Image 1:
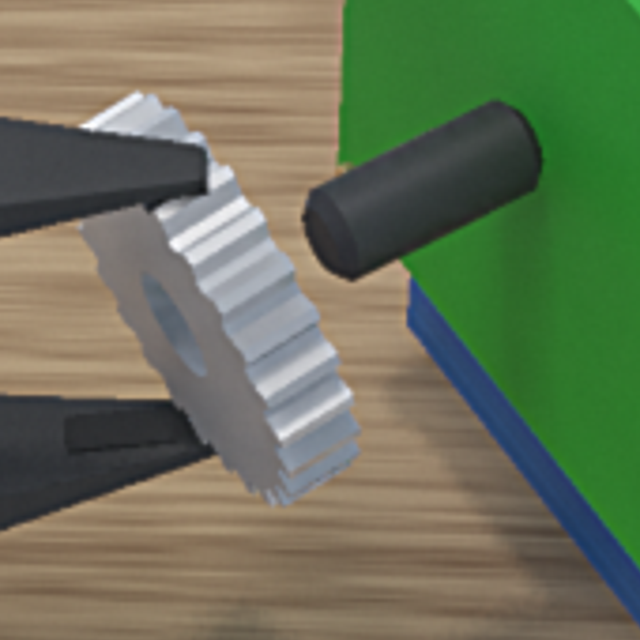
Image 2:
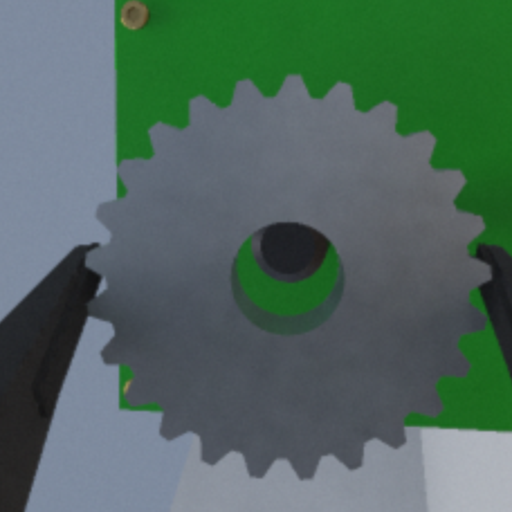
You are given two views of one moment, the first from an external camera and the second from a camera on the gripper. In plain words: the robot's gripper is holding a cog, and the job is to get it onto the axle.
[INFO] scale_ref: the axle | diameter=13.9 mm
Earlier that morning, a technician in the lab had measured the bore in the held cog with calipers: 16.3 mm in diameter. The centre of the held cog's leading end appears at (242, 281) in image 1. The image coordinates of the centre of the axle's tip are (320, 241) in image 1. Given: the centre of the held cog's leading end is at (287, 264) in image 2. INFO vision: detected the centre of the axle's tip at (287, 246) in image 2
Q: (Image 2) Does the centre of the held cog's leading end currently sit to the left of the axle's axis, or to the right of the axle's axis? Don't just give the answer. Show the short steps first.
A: Leading end at (287, 264), axle at (287, 246)
Gap along the axis ≈ 11.9 mm
Pushed straight on, it lands at (296, 251)
Its miss has a component of 8.7 px to the right
Scale that way ≈ 5.56 px/mm
Offset = 8.7 / 5.56 = 1.6 mm
Final answer: Right

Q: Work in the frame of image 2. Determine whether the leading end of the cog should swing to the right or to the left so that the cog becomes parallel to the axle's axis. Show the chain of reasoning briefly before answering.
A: Leading end at (287, 264)
10 mm back along its center line: (287, 276)
If it were straight, that would be at (278, 278)
The difference has a component of 8.6 px to the right
At about 6.84 px/mm, that's 8.6 / 6.84 = 1.3 mm
Its rear end leans asin(1.3 / 10) = 7° that way, so its leading end points to the left
Final answer: Right

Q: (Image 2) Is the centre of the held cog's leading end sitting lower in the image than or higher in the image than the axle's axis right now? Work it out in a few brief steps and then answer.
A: Leading end at (287, 264), axle at (287, 246)
Gap along the axis ≈ 11.9 mm
Pushed straight on, it lands at (296, 251)
Its miss has a component of 4.9 px toward the bottom of the picture
Scale that way ≈ 5.56 px/mm
Offset = 4.9 / 5.56 = 0.9 mm
Final answer: Lower
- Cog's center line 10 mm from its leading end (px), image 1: (181, 319)
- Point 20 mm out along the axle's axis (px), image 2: (270, 269)
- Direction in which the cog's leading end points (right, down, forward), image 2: [0.01, -0.01, 1.00]
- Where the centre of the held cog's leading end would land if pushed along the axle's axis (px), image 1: (317, 244)
